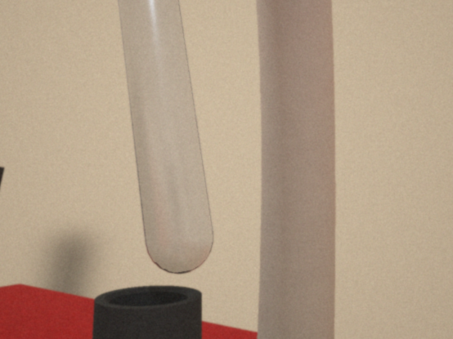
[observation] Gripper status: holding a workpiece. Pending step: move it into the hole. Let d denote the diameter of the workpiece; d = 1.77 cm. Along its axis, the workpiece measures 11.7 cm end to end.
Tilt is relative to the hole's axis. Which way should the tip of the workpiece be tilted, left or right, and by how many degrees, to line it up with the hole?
Left, 8 degrees
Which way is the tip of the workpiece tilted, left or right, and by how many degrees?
Right, 8 degrees
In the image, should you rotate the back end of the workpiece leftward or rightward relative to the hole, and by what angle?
Rightward, 8°
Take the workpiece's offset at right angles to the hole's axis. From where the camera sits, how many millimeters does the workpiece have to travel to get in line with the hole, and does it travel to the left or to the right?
8.6 mm, to the left
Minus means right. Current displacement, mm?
-8.6 mm
